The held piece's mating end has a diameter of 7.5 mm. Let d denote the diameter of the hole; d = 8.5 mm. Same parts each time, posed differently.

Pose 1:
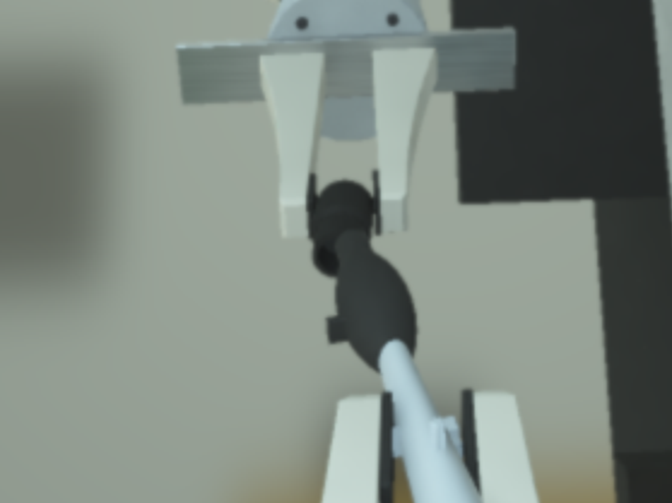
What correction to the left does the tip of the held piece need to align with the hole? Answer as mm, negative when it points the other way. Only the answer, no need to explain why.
2.8
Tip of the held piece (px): (351, 244)

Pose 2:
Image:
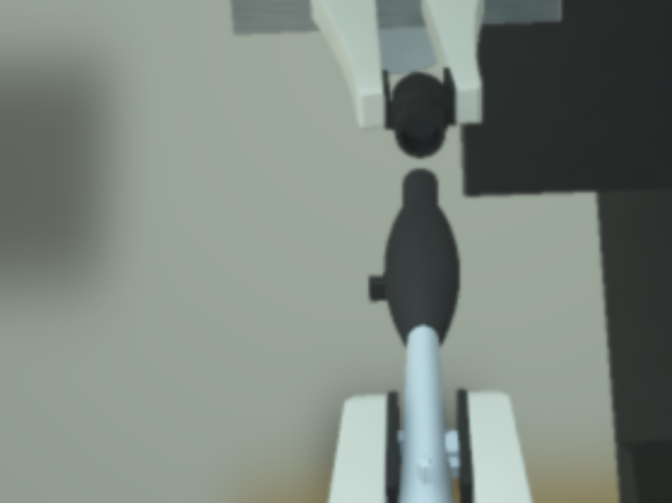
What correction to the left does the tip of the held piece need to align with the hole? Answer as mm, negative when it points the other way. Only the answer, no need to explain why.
-0.3
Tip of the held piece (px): (420, 180)

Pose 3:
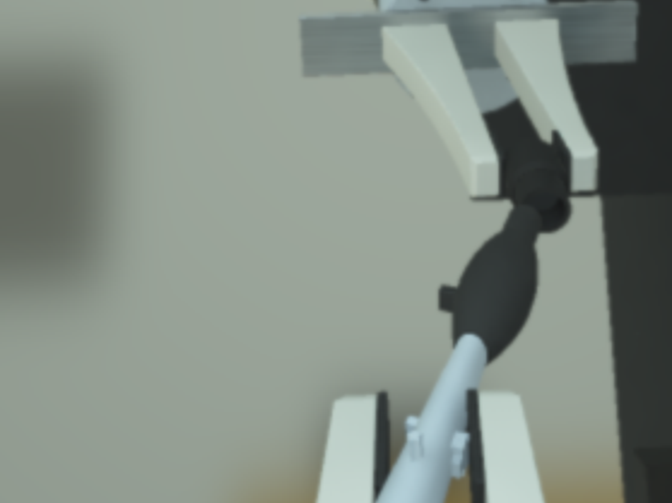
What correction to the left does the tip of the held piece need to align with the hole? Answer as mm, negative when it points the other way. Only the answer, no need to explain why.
-4.7
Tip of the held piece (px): (525, 219)

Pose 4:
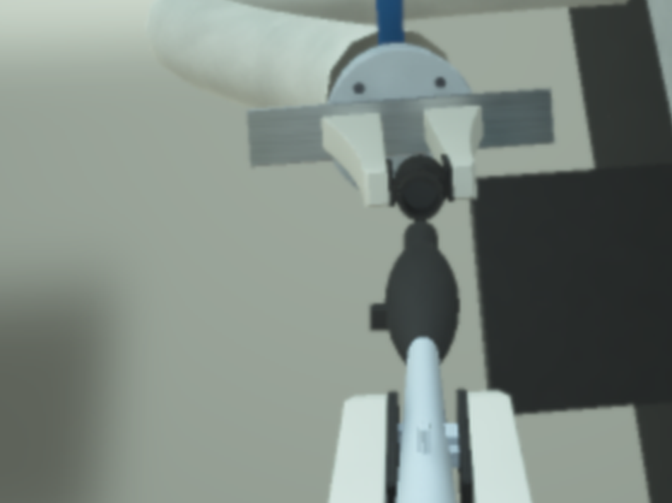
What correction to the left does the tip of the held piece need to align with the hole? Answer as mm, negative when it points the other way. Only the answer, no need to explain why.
0.1
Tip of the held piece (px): (420, 235)

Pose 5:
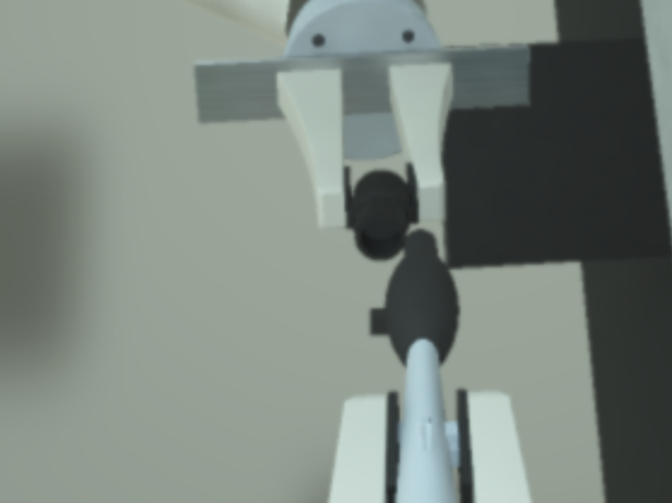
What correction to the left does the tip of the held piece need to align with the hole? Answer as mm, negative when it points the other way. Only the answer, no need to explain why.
8.8
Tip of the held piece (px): (420, 243)
